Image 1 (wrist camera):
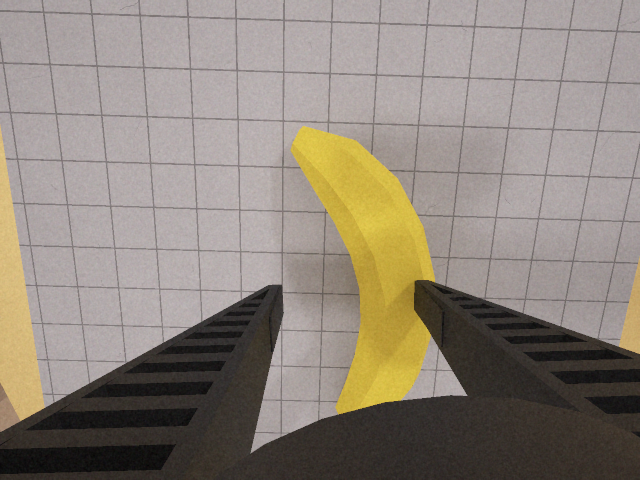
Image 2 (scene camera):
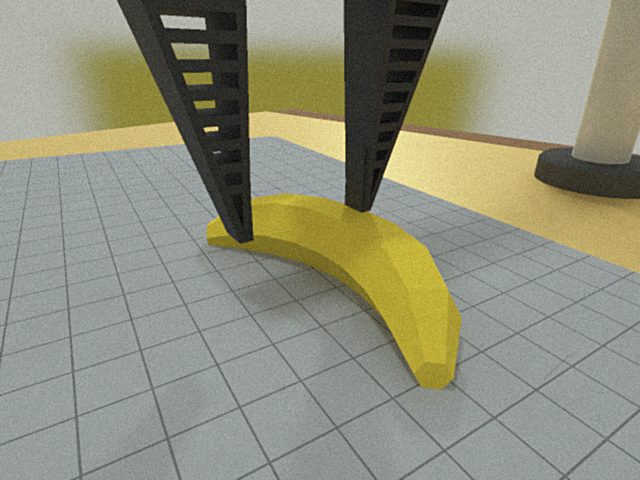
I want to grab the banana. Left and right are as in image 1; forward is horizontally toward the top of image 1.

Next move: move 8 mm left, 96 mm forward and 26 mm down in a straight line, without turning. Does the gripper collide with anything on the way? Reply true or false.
true
